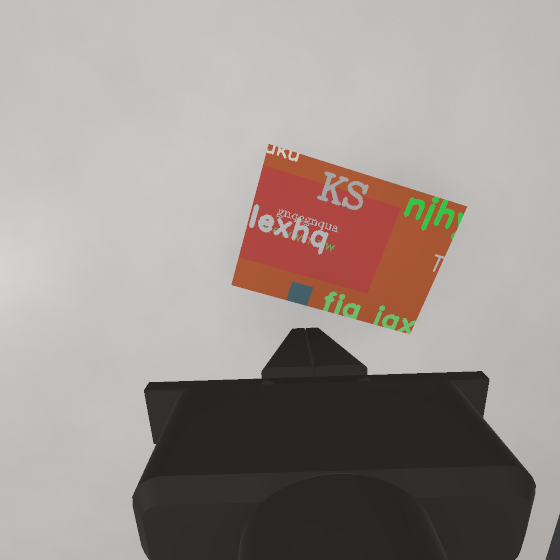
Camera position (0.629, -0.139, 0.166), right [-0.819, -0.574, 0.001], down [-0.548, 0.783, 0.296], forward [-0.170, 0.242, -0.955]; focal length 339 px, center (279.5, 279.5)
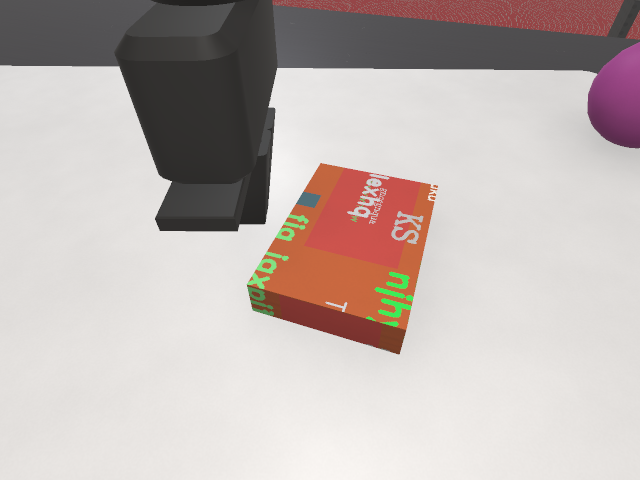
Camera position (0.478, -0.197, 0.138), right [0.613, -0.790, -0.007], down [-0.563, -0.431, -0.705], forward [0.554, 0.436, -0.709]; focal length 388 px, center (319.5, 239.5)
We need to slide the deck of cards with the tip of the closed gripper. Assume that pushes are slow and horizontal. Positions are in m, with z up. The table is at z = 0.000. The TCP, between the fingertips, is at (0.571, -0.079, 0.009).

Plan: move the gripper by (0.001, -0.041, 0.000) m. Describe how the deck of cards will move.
It slides, and turns counterclockwise by about 20° (seen from above).

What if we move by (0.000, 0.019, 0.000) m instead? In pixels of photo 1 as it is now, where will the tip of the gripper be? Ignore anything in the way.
(284, 369)
